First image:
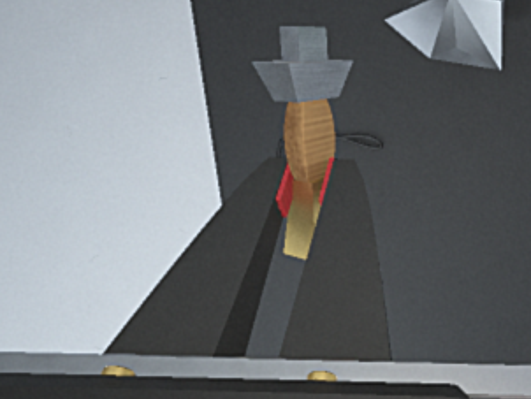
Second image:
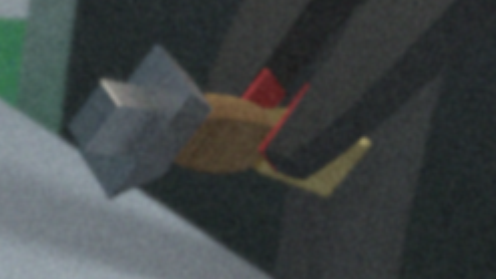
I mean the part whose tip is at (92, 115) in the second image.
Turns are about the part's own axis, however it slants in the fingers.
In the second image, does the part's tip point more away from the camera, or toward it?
toward
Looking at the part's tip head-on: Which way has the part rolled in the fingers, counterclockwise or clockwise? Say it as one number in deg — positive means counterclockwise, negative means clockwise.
-27
